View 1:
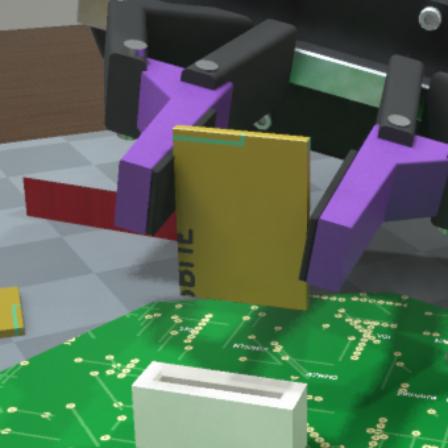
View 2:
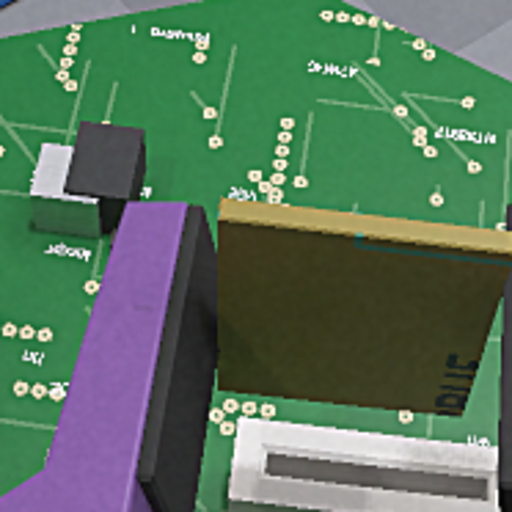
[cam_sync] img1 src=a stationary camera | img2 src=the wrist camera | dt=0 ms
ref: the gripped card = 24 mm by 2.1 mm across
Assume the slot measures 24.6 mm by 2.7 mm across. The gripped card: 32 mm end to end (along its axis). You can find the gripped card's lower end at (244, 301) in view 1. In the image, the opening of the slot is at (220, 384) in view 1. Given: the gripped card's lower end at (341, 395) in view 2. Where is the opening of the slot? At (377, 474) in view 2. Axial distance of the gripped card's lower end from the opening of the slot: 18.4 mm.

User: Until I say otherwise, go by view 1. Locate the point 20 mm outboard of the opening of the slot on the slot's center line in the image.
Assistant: (217, 289)
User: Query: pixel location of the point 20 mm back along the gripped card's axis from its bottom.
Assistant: (242, 198)
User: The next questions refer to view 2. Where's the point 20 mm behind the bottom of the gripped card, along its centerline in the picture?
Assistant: (356, 297)
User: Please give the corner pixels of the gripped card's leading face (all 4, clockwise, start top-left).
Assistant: (220, 372), (462, 399), (461, 418), (218, 391)
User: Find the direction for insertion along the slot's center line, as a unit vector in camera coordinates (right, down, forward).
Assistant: [-0.19, 0.54, 0.82]
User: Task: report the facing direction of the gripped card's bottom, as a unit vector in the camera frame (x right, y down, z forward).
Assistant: [-0.20, 0.53, 0.82]
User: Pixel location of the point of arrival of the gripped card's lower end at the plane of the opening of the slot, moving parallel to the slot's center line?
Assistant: (330, 468)
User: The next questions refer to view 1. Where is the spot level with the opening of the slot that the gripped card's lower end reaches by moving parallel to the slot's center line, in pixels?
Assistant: (246, 388)
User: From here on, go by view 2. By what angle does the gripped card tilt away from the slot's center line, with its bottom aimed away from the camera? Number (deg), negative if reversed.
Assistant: 0
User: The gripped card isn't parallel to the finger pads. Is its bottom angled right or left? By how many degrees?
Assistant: left, 11 degrees
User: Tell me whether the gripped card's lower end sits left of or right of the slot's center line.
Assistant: left
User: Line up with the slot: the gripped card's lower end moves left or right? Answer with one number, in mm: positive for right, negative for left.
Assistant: 5.2
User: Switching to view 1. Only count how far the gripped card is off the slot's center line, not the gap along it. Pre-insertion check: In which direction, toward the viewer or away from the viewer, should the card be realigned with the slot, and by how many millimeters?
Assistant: Away from the viewer, 1.9 mm
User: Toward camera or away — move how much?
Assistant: 1.9 mm away from the camera.
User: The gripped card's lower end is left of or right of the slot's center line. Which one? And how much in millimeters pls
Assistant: right, 4.8 mm
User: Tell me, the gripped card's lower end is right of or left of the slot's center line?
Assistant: right
